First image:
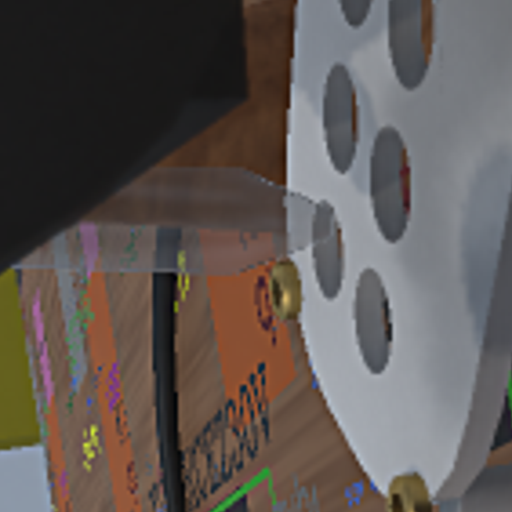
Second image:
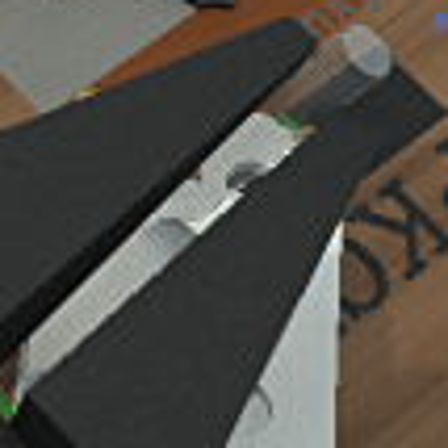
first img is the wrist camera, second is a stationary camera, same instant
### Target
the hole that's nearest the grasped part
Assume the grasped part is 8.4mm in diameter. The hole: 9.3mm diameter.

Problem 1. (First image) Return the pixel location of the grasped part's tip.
(333, 224)
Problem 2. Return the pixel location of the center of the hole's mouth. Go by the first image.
(389, 184)
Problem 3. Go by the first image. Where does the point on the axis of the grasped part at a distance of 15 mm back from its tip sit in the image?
(150, 220)
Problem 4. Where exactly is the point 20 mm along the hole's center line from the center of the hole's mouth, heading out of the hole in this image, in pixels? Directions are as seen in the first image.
(146, 221)
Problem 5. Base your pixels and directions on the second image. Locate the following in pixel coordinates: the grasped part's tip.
(161, 215)
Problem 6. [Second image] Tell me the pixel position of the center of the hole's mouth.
(169, 243)
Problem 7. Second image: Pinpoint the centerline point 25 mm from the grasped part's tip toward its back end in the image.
(251, 143)
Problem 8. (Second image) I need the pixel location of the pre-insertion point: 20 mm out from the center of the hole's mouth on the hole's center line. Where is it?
(188, 176)
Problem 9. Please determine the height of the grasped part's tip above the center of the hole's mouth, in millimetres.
5.2
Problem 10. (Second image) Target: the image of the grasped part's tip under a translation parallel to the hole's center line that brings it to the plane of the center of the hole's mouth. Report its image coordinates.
(156, 232)
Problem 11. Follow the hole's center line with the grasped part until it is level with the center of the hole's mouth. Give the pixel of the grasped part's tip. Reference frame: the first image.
(397, 214)
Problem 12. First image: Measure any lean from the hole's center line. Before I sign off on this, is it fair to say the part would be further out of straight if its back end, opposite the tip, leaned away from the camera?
Yes
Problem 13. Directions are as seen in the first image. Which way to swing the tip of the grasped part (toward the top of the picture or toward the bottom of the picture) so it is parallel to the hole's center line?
up
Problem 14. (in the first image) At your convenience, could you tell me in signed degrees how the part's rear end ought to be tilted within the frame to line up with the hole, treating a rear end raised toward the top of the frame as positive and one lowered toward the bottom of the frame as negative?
-9.5°
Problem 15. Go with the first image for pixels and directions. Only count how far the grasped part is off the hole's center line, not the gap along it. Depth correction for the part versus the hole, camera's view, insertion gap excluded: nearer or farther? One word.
farther
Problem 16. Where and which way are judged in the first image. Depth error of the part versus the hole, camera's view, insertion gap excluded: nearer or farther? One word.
nearer
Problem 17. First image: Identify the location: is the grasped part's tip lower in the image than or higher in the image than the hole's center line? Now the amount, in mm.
2.4 mm lower
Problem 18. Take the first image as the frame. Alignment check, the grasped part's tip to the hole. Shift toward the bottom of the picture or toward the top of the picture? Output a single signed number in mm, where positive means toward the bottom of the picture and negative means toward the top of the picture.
-2.4
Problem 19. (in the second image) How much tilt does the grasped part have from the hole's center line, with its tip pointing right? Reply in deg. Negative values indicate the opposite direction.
-24.5
